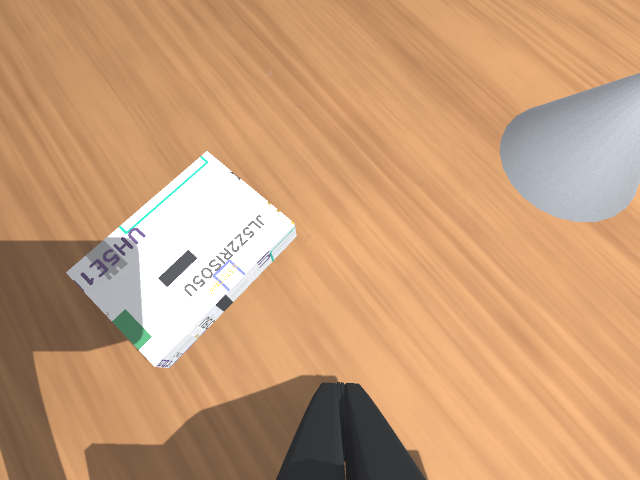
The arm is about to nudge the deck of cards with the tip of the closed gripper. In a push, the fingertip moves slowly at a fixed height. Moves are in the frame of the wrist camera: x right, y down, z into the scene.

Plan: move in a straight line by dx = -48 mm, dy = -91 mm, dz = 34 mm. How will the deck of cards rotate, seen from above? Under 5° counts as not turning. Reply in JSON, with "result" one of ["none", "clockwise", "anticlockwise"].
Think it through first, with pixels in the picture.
The push goes from (339, 396) to (240, 190).
In the picture, it goes mostly up.
The center of mass is at (189, 253). Projected to the push's height, it's at (186, 250).
The push's line passes right of the center of mass.
Pushing up, right of the center of mass, turns it counterclockwise.
Answer: {"result": "anticlockwise"}
